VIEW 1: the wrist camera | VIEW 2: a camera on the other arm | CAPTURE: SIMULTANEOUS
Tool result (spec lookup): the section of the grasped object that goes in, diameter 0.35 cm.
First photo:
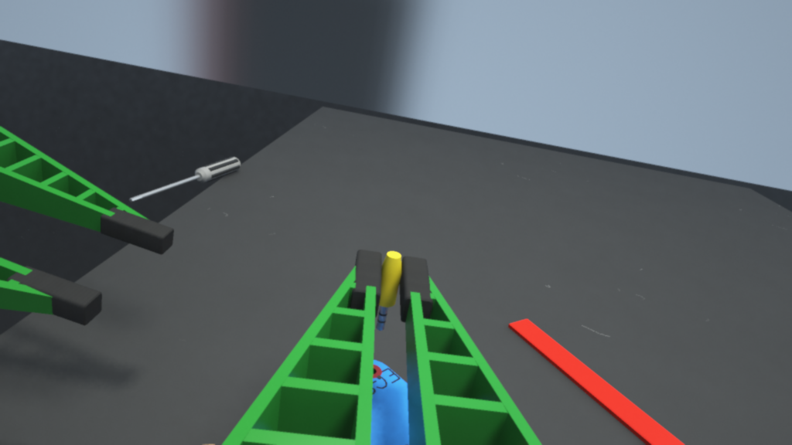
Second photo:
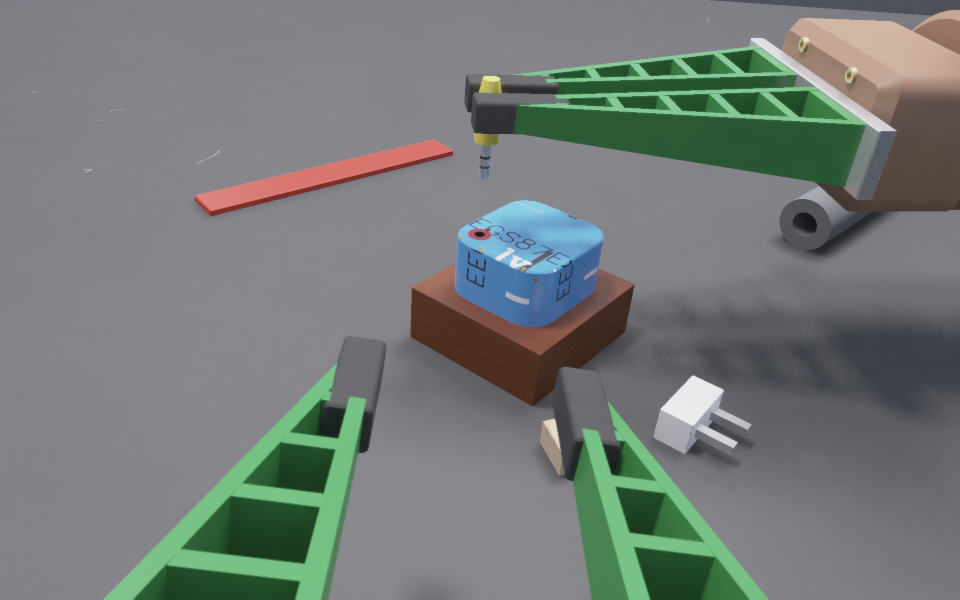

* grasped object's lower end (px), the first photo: (379, 328)
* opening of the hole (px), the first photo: (371, 371)
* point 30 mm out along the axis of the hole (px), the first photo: (382, 315)
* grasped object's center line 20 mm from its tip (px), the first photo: (387, 288)
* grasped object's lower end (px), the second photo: (483, 177)
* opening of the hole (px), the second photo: (479, 234)
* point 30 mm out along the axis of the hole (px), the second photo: (485, 159)
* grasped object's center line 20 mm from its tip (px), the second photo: (487, 124)
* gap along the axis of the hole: 22.8 mm
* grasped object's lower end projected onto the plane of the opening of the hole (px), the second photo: (479, 234)
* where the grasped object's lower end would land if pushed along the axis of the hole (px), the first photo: (372, 370)

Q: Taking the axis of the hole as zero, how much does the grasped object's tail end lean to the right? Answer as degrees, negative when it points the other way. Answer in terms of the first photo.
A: 0
